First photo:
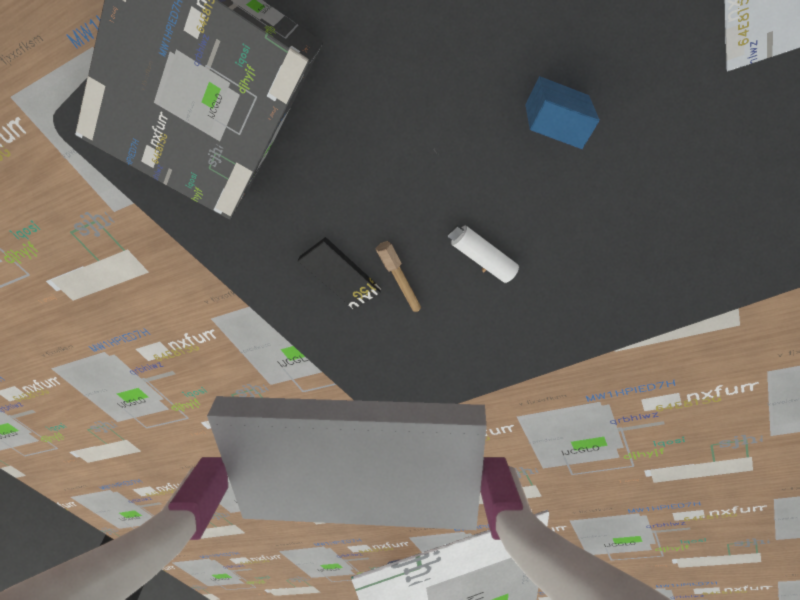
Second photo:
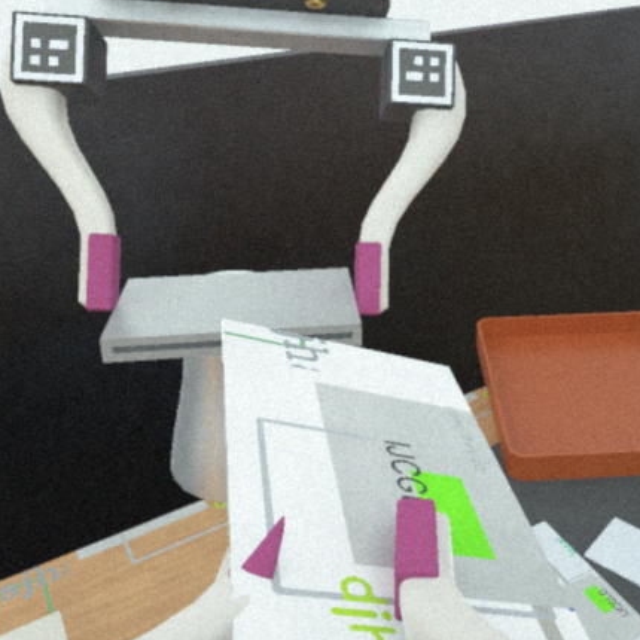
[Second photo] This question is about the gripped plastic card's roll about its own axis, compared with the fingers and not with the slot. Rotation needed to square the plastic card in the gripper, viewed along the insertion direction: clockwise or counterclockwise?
Counterclockwise
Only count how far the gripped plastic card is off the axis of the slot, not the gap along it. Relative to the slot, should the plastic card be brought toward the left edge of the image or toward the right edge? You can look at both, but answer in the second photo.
It should be brought toward the left edge.
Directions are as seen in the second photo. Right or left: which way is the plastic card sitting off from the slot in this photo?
right
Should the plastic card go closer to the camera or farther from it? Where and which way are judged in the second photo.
Farther
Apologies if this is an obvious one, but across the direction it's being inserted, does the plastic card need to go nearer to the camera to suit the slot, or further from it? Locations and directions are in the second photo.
further
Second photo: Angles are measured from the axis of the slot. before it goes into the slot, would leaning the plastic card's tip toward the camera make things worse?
yes
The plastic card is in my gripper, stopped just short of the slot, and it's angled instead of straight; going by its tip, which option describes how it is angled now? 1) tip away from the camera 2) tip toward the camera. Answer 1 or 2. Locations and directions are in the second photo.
2
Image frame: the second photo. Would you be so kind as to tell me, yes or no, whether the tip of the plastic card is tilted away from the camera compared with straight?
No
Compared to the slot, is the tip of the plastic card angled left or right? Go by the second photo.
Left.
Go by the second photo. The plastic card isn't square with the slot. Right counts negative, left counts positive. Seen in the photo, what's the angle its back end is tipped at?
-4.1°
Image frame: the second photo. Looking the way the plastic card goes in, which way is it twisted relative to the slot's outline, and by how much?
Clockwise, 19.8°
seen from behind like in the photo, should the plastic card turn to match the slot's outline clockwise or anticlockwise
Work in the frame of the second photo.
anticlockwise
